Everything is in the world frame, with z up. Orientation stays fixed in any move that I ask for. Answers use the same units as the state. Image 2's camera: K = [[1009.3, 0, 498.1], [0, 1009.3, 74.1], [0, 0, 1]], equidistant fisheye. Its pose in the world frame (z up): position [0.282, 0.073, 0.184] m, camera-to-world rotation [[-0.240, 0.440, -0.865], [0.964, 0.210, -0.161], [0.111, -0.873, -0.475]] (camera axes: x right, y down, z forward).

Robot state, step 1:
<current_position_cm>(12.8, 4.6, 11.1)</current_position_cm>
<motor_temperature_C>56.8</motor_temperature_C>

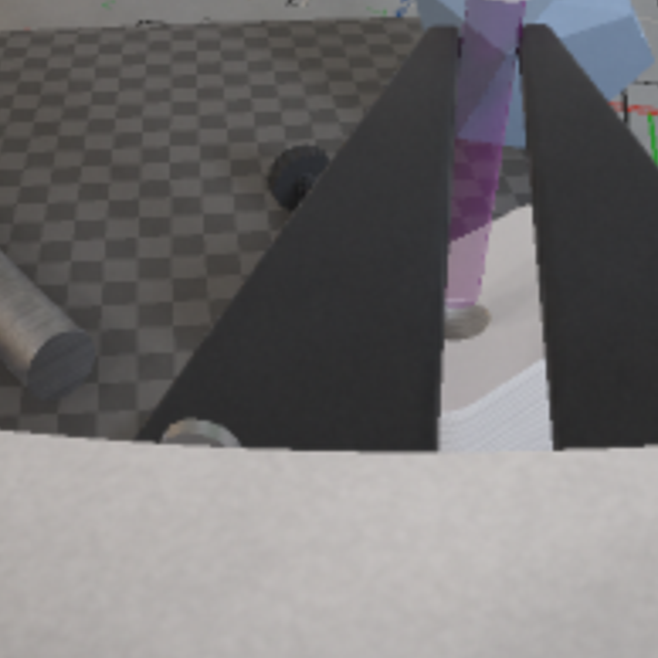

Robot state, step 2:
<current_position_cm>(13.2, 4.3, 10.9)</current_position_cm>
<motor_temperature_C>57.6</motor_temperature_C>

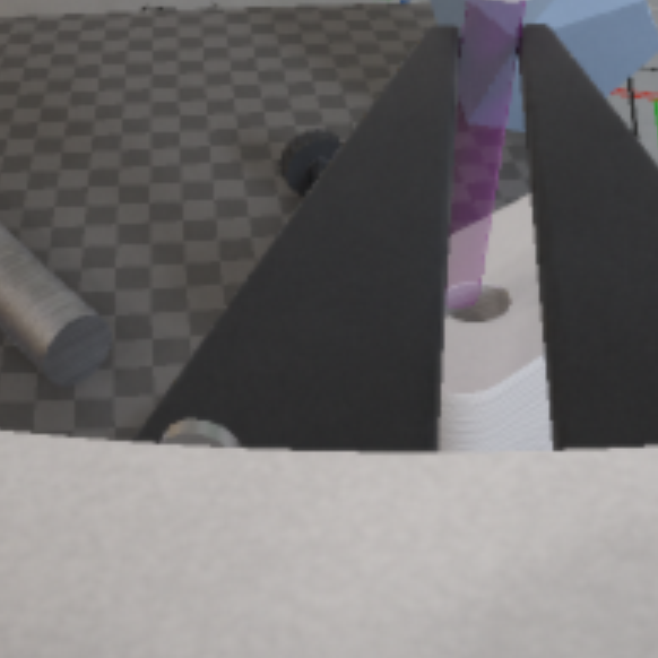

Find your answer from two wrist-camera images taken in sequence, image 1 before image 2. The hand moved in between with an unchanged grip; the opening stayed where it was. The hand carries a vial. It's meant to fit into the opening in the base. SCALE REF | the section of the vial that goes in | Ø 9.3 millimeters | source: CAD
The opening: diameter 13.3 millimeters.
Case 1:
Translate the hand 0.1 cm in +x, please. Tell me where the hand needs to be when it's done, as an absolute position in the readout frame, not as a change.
(13.3, 4.3, 10.9)
